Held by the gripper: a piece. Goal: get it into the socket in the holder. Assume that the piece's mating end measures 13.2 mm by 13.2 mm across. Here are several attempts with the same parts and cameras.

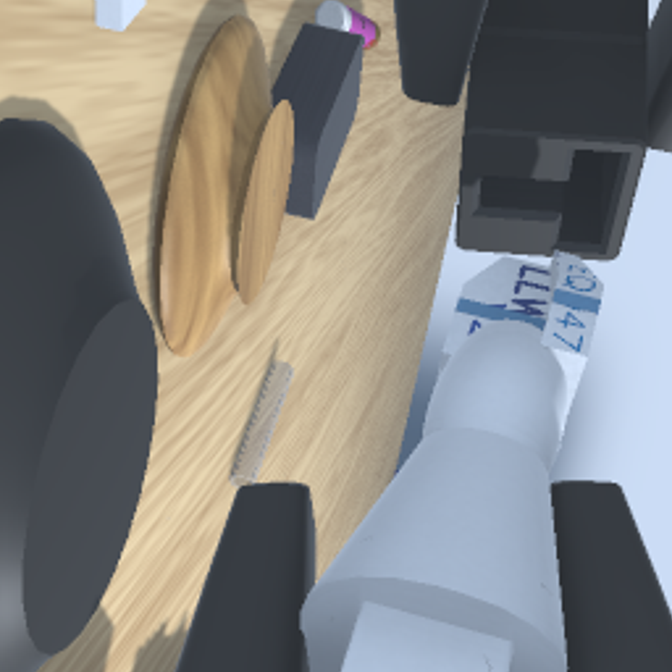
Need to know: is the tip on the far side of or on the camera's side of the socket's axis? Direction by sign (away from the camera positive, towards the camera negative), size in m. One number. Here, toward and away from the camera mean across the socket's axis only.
0.0036
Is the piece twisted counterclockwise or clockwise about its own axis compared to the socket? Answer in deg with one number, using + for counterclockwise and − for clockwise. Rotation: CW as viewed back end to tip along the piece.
-3.7
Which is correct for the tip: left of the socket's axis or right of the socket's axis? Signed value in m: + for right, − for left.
-0.0005
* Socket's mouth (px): (544, 201)

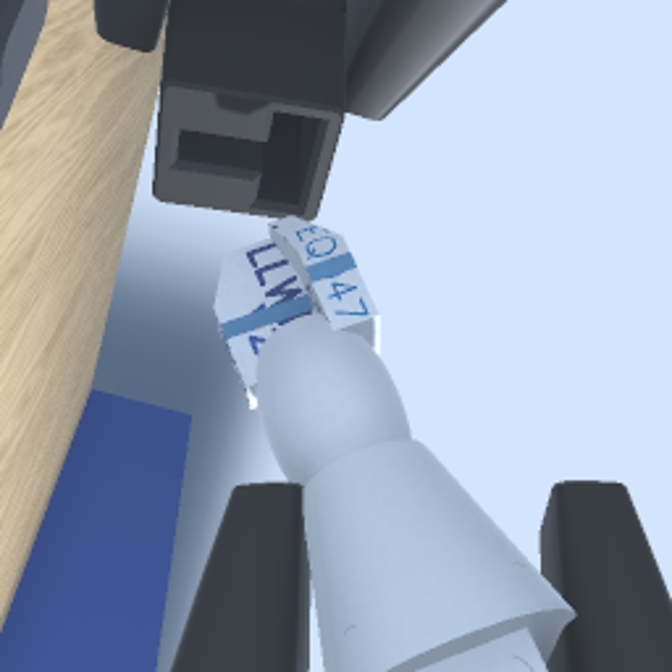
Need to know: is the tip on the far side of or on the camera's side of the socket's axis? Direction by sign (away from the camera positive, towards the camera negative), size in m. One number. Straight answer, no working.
0.0004
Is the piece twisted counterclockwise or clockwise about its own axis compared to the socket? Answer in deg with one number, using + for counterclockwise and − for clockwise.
13.4
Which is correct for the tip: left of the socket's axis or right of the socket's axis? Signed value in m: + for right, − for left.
0.0020
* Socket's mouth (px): (244, 159)

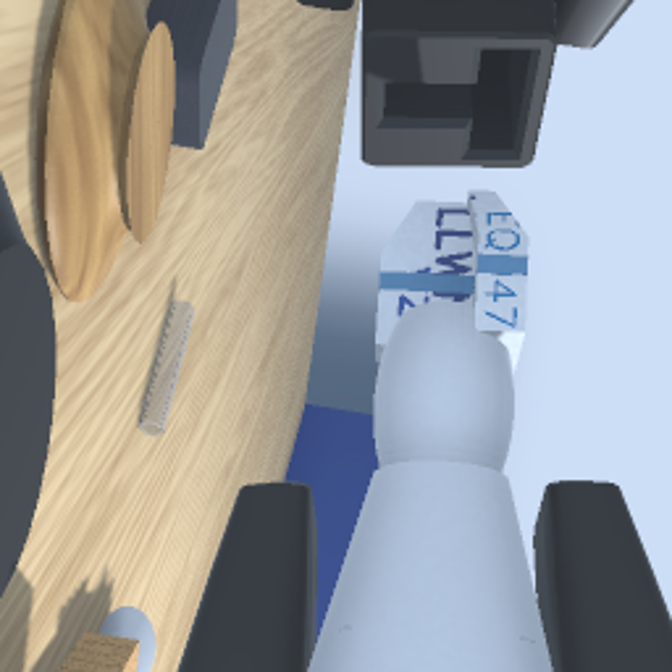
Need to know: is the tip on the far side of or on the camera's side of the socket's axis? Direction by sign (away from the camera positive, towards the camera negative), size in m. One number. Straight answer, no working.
0.0030
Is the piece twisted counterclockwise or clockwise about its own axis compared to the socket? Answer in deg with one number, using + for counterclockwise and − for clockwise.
1.8
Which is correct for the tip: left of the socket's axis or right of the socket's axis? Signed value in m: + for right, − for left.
-0.0002
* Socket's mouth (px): (453, 106)

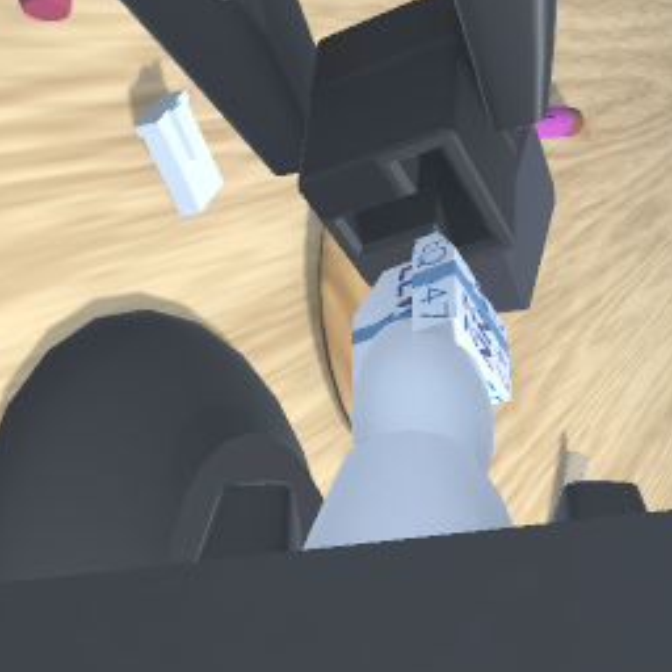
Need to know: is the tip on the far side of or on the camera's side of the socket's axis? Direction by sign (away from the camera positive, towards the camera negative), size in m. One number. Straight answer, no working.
0.0014
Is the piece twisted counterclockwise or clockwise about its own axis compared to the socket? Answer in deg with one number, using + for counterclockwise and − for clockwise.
0.1
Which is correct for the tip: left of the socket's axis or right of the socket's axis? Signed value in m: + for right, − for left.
0.0016
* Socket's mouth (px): (408, 217)

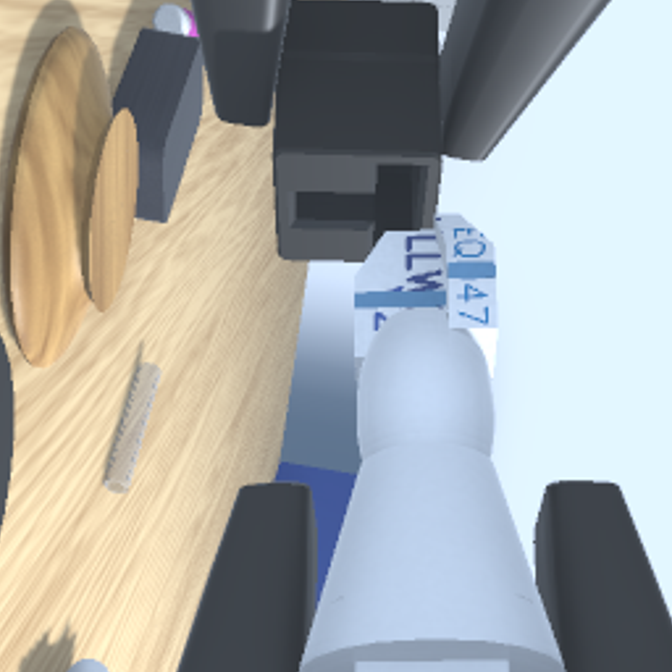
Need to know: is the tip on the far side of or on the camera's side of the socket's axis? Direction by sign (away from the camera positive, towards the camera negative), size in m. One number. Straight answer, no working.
-0.0077
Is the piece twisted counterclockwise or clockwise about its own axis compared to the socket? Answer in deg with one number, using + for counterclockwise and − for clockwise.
4.4
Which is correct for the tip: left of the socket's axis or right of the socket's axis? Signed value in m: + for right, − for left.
0.0069
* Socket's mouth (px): (355, 212)

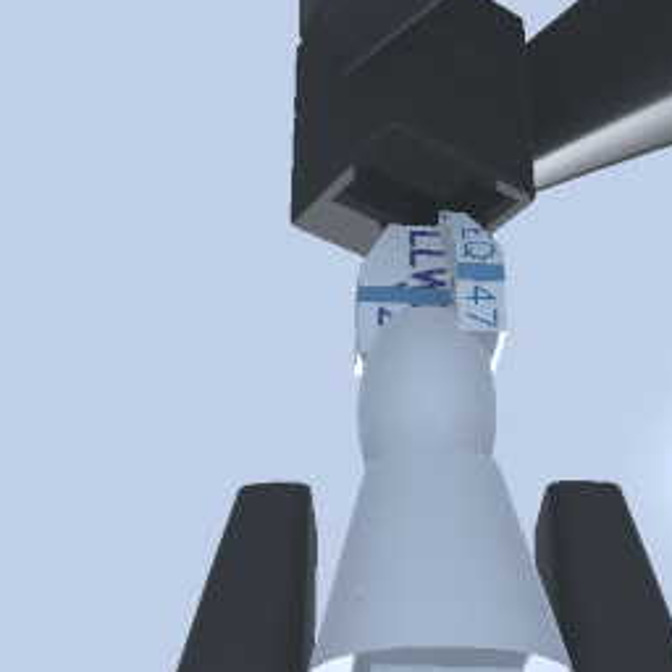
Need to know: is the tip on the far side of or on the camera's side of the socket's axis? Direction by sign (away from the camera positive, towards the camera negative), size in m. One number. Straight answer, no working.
0.0030
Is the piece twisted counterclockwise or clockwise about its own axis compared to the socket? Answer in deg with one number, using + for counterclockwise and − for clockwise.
31.8
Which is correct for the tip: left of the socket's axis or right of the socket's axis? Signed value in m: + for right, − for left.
0.0012
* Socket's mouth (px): (411, 212)
